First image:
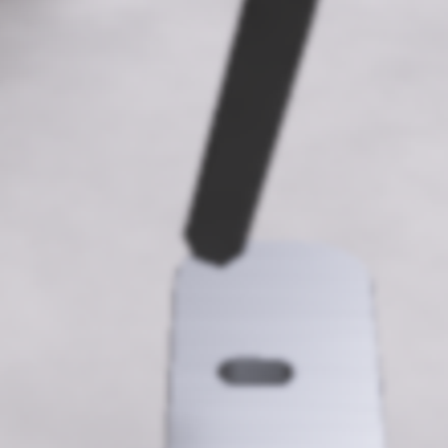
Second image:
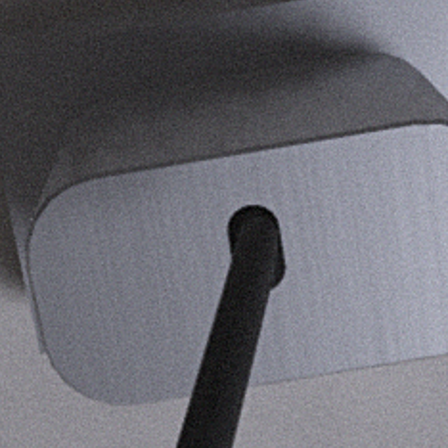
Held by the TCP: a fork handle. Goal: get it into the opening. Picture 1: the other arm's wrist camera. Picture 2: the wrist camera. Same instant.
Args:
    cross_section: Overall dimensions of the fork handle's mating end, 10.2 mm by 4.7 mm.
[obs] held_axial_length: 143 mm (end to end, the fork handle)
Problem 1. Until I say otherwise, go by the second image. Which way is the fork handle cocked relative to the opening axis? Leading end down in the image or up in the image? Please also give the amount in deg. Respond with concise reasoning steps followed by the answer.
Leading end at (260, 239)
30 mm back along its center line: (226, 367)
If it were straight, that would be at (274, 315)
The difference has a component of 55.5 px down in the image
At about 8.99 px/mm, that's 55.5 / 8.99 = 6.2 mm
Its tail end leans asin(6.2 / 30) = 12° that way, so its leading end points up in the image
So: Up, 12°
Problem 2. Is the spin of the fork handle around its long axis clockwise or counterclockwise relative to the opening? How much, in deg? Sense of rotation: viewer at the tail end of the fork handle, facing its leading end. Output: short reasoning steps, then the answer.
Across its leading end, its midline runs from (249, 237) to (272, 240)
Matched to the opening, that would run from (249, 240) to (272, 238)
So it's rolled about 15° clockwise
So: Clockwise, 15°
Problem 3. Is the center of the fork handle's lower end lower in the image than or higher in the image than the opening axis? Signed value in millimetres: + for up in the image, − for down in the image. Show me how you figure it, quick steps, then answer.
Leading end at (260, 239), opening at (256, 249)
Gap along the axis ≈ 22.7 mm
Pushed straight in, it lands at (253, 195)
Its miss has a component of 53.3 px up in the image
Scale that way ≈ 6.99 px/mm
Offset = 53.3 / 6.99 = 7.6 mm
So: 7.6
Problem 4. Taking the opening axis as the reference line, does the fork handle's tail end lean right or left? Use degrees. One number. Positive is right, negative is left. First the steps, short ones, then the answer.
Leading end at (260, 239)
30 mm back along its center line: (226, 367)
If it were straight, that would be at (274, 315)
The difference has a component of 47.3 px left
At about 9.51 px/mm, that's 47.3 / 9.51 = 5.0 mm
Its tail end leans asin(5.0 / 30) = 10° that way, so its leading end points right
So: -10
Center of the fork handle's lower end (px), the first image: (209, 258)
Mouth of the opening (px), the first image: (255, 372)
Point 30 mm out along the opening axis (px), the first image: (259, 223)
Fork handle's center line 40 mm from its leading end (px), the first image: (260, 73)
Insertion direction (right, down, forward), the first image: [-0.01, 0.70, 0.71]
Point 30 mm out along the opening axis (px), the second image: (267, 316)
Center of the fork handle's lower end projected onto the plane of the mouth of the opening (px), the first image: (208, 368)
